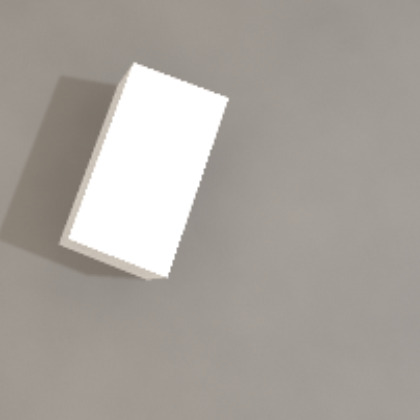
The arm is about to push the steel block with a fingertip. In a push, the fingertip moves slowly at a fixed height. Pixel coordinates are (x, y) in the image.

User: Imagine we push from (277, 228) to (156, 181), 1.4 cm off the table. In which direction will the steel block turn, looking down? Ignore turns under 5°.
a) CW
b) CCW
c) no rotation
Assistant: c
